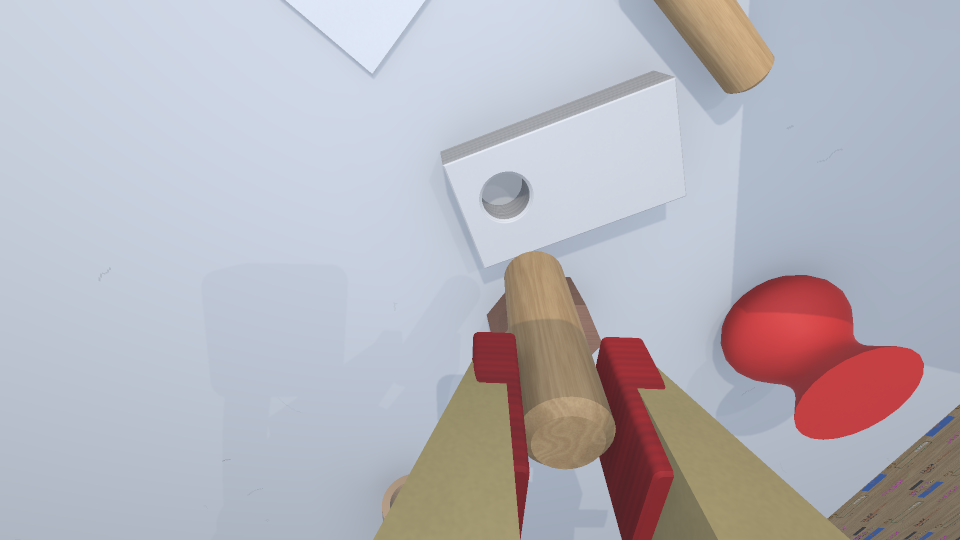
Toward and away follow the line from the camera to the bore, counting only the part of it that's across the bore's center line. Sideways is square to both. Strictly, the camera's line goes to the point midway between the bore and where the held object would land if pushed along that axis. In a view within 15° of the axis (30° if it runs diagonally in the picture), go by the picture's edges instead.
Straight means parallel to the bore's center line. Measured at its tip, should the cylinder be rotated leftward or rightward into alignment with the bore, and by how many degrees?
Leftward, 5°
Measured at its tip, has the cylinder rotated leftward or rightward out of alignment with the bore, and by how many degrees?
Rightward, 5°
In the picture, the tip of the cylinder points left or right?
right
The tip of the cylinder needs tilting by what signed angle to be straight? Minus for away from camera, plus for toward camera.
+7°
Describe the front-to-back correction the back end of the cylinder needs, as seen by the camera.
Leaning away from the camera
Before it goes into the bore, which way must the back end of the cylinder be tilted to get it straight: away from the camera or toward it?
The back end must be tilted 7° away from the camera.
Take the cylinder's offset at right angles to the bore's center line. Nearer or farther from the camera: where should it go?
nearer
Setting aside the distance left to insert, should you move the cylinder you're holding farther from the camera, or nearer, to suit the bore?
Nearer
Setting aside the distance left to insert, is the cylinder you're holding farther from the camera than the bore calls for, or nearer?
Farther
